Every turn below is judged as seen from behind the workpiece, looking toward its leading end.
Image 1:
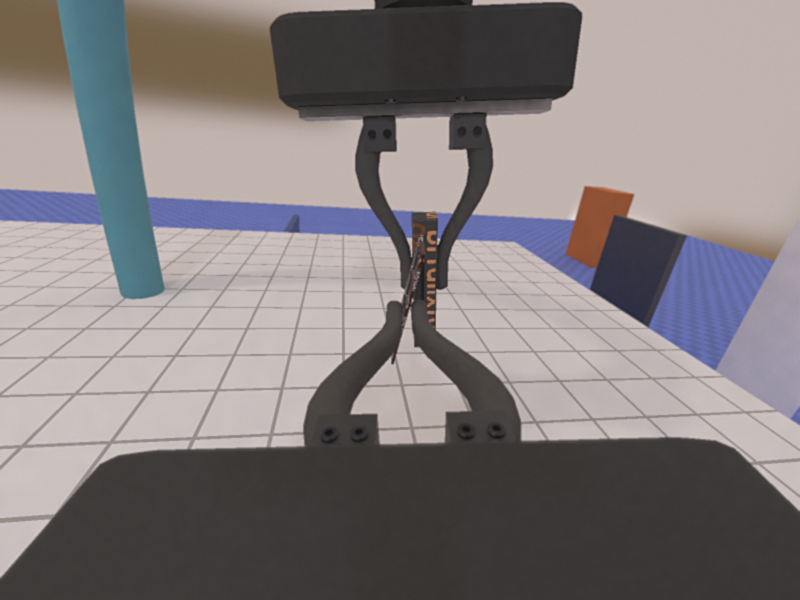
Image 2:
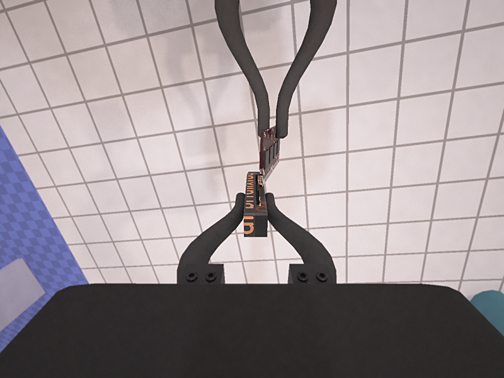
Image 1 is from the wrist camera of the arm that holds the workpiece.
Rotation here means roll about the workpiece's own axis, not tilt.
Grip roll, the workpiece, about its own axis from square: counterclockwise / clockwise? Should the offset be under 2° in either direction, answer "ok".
Clockwise
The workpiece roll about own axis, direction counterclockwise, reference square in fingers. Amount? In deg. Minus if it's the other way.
-15
